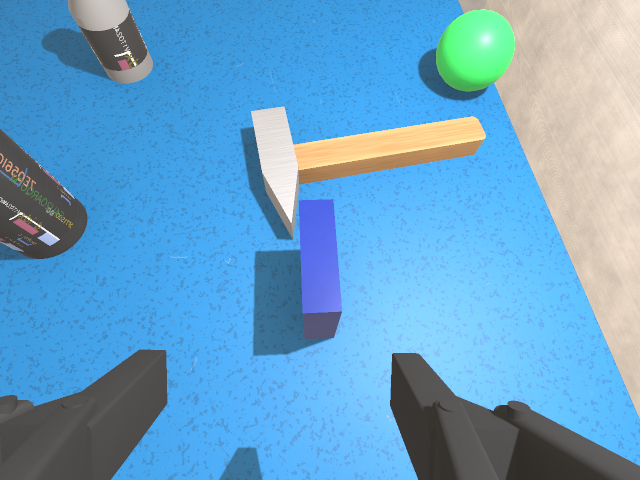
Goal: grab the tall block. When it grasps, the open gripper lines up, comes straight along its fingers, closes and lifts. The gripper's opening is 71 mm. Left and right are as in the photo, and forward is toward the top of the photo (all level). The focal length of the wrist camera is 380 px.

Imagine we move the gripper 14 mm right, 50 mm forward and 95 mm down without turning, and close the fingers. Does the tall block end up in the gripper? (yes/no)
yes

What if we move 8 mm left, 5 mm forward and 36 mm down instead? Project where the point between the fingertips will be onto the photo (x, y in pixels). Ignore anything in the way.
(266, 373)

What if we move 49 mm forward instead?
(285, 238)

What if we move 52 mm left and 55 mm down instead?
(172, 388)

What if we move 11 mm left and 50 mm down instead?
(263, 388)

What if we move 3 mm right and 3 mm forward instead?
(288, 370)

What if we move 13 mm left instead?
(237, 378)

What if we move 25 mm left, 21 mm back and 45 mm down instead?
(222, 443)

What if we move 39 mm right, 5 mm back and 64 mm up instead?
(490, 382)
